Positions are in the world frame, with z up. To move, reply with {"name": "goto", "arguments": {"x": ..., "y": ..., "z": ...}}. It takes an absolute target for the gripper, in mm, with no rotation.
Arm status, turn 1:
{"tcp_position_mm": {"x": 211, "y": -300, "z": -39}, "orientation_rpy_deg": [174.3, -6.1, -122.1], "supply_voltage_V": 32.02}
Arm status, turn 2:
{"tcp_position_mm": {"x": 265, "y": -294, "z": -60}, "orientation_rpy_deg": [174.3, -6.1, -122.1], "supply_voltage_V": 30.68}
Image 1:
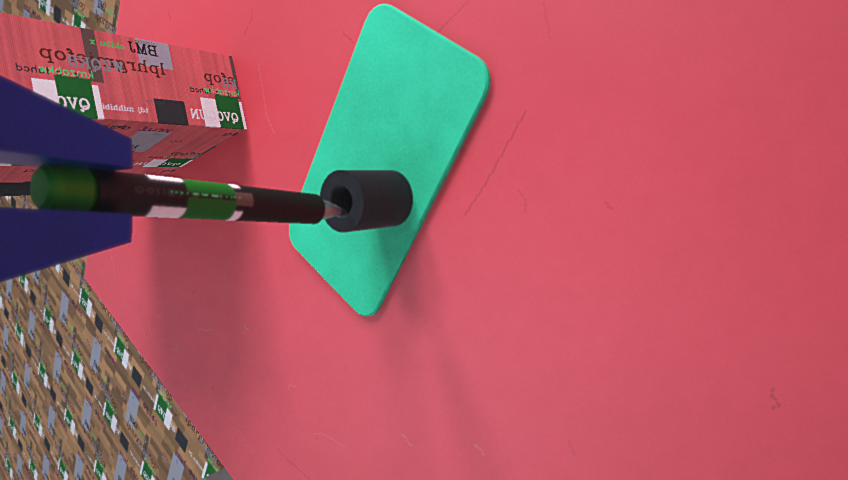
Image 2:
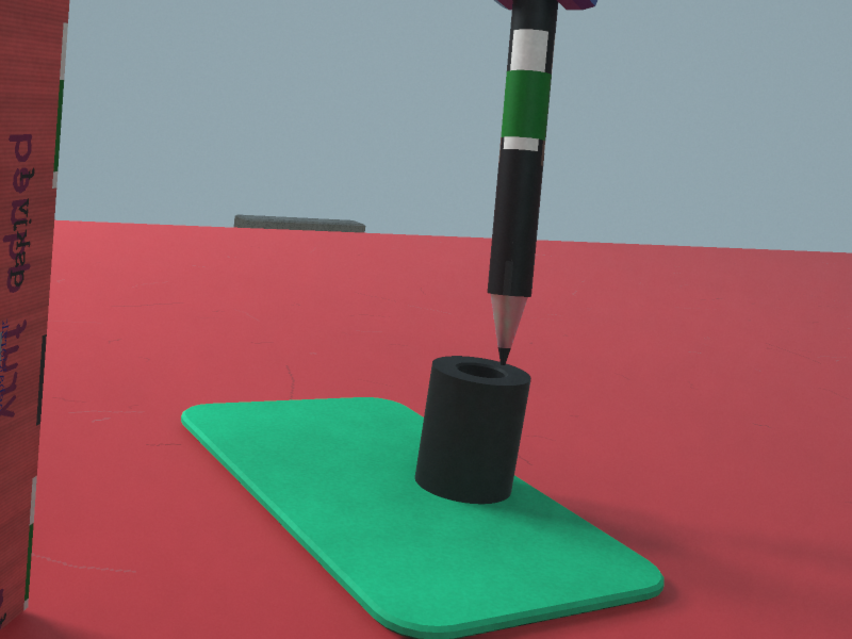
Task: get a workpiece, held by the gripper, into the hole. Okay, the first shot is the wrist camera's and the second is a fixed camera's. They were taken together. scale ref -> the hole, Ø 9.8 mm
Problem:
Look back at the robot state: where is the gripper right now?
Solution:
{"x": 265, "y": -294, "z": -60}
